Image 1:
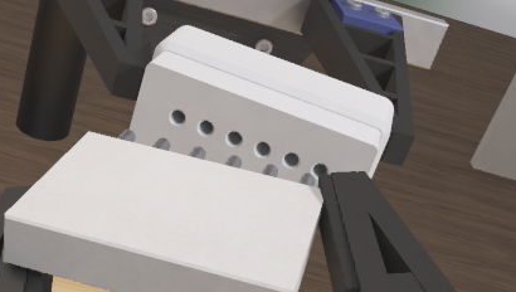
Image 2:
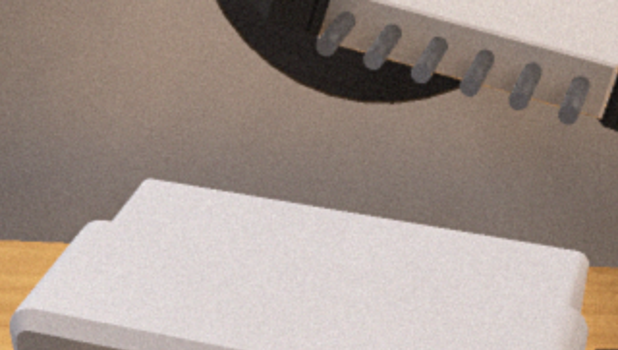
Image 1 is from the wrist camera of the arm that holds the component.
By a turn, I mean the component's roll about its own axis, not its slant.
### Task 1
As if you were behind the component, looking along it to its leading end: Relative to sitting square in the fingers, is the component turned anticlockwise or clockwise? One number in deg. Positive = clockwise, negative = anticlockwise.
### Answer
10

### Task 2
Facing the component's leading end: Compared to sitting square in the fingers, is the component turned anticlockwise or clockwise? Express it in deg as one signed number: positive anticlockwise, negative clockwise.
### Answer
10
